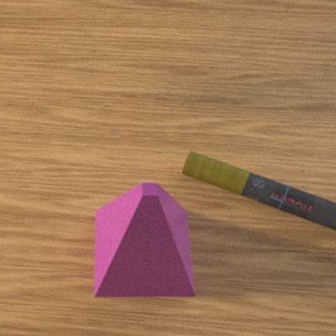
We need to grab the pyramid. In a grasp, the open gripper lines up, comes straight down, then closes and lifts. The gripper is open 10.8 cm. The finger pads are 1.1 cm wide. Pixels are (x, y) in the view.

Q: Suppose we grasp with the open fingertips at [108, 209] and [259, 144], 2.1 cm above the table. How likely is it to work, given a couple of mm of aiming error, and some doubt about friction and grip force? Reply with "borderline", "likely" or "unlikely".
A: unlikely
